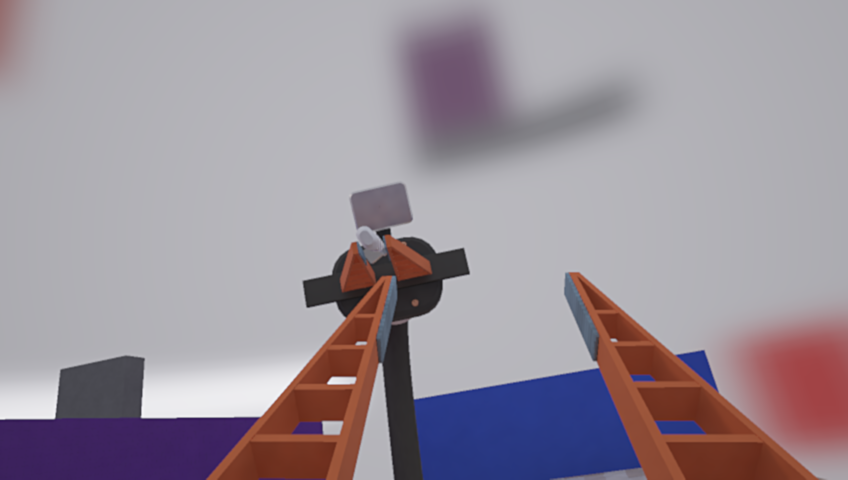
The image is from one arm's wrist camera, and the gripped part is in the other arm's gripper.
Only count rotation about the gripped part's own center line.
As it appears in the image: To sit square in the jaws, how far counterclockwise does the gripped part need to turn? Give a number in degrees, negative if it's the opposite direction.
-28
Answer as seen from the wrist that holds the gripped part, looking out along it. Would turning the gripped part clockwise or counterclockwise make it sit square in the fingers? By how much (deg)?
Counterclockwise, 28 degrees
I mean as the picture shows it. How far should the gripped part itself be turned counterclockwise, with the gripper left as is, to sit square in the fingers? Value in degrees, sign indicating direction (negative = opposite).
-28
